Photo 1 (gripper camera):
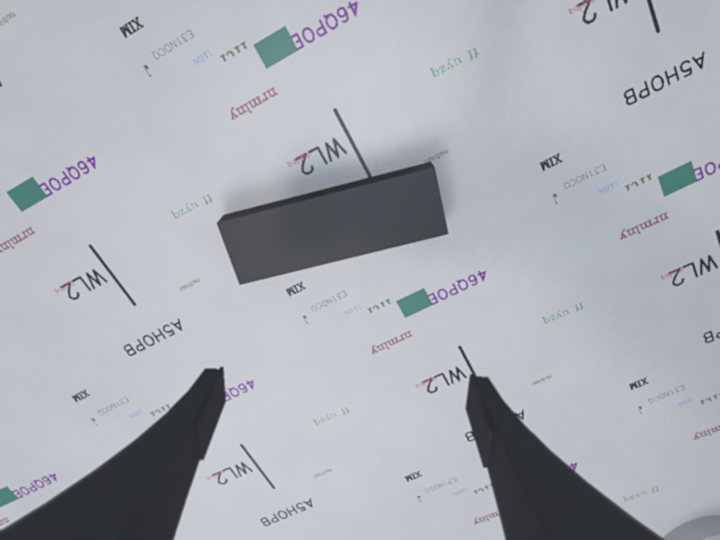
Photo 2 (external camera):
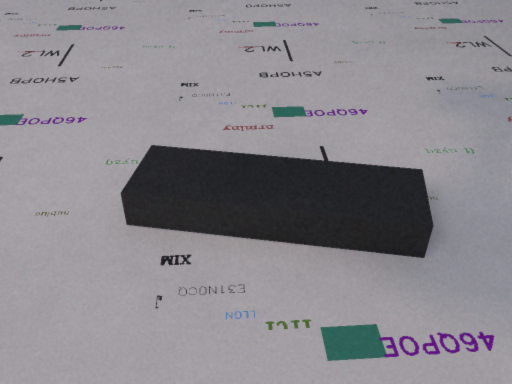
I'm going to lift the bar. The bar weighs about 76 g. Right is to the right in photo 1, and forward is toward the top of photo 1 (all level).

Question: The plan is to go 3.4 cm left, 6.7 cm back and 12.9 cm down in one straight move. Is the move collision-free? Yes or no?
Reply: Yes
